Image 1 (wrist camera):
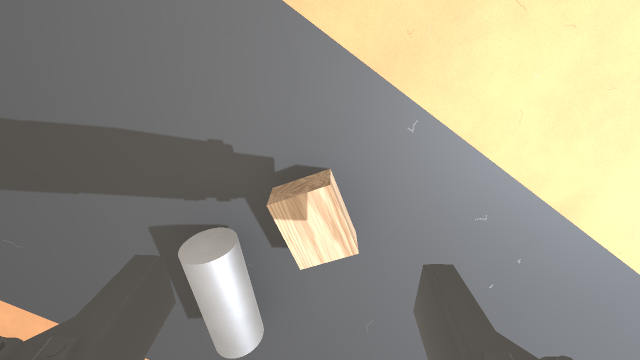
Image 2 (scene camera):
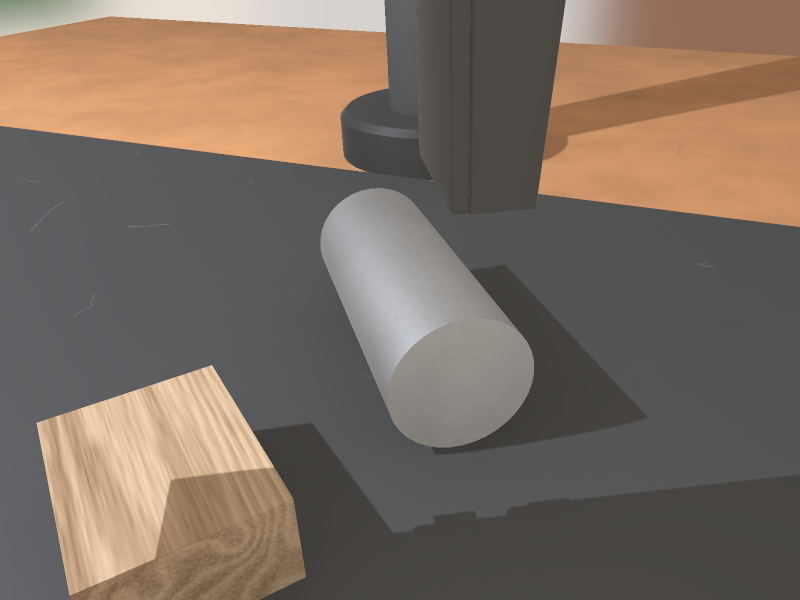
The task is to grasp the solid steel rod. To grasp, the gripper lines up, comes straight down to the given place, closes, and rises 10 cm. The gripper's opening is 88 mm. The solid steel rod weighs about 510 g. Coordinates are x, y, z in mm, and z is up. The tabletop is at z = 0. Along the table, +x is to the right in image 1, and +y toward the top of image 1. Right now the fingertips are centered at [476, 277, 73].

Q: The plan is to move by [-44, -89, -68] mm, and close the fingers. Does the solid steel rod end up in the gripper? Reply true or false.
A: true

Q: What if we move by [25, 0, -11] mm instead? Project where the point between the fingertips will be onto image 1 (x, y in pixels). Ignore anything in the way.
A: [361, 264]

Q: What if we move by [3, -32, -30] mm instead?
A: [307, 287]

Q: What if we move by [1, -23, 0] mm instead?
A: [298, 329]

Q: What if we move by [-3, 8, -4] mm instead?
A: [286, 258]
